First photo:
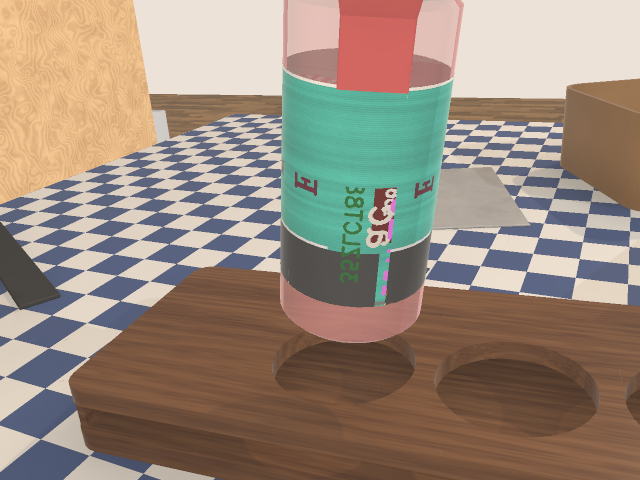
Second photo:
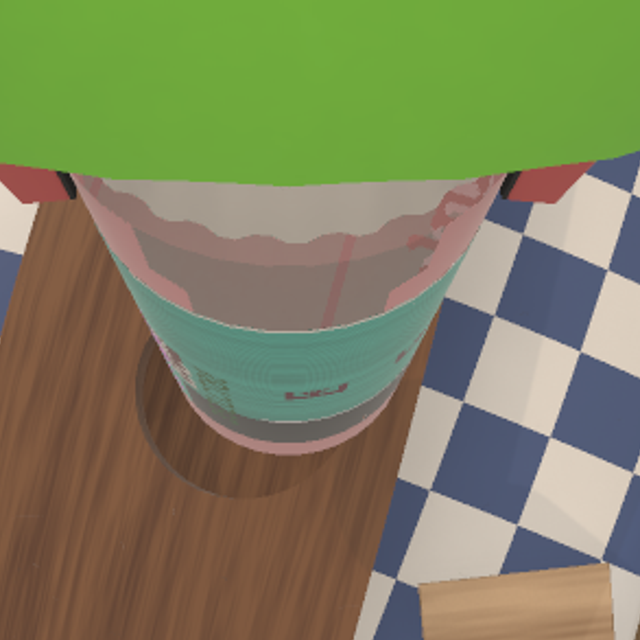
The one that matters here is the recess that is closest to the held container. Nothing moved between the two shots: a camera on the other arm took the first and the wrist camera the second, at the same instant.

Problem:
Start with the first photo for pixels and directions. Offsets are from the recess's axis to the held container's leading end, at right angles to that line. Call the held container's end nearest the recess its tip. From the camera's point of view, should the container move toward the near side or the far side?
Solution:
Toward the far side.
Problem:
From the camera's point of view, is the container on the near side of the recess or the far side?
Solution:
The near side.
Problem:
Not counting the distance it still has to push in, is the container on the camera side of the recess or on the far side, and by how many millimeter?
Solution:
On the camera side, 13 mm.
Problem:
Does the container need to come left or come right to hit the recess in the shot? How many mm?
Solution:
Left, 3 mm
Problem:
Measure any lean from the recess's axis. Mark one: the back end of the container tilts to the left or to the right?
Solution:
right
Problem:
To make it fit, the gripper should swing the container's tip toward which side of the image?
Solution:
Right
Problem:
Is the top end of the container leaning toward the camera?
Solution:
Yes
